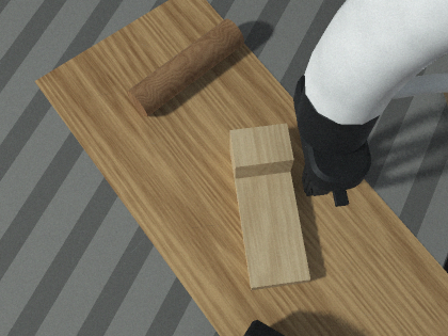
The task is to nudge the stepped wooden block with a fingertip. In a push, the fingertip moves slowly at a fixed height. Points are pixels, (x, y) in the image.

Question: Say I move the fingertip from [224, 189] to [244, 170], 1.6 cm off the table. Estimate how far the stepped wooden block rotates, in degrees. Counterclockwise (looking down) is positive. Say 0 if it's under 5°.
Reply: -14
